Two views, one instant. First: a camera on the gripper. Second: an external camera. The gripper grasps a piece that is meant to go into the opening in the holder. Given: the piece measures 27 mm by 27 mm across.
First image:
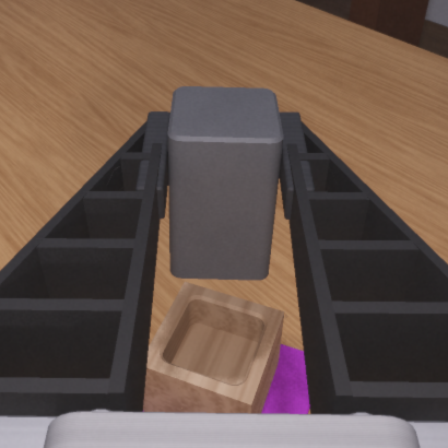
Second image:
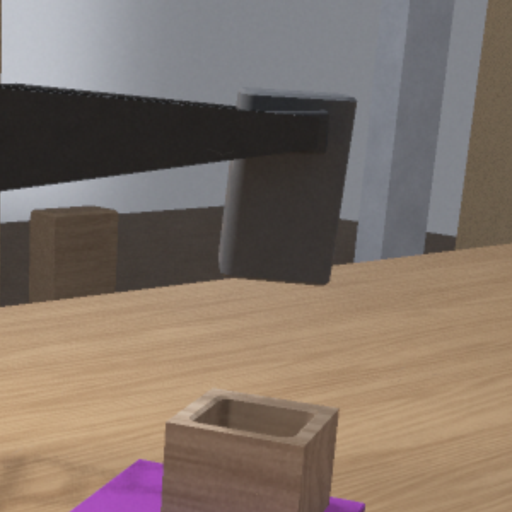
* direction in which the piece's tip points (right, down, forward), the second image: [-0.06, 0.95, 0.31]
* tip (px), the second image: (271, 272)

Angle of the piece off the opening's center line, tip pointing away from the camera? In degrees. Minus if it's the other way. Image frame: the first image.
-3

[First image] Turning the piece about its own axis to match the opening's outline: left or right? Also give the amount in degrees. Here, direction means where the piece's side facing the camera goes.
20° left
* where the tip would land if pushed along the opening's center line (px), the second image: (259, 416)
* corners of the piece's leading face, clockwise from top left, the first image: (177, 218), (260, 220), (266, 280), (172, 278)

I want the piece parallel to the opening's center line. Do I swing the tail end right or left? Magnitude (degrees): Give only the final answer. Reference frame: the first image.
1° left
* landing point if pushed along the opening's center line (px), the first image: (217, 334)

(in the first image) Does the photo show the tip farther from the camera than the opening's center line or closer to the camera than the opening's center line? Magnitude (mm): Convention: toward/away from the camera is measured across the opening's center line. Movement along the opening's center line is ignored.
1 mm farther
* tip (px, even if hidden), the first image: (219, 247)
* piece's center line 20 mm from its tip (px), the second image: (281, 194)
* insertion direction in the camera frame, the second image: [-0.01, 0.96, 0.29]
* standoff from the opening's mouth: 39 mm
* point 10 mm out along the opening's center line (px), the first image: (215, 317)
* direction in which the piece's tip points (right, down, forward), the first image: [-0.02, 0.83, 0.55]
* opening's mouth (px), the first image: (214, 337)
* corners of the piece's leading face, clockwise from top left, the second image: (220, 258), (315, 267), (326, 286), (223, 277)
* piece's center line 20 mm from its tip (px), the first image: (221, 192)
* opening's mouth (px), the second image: (254, 414)
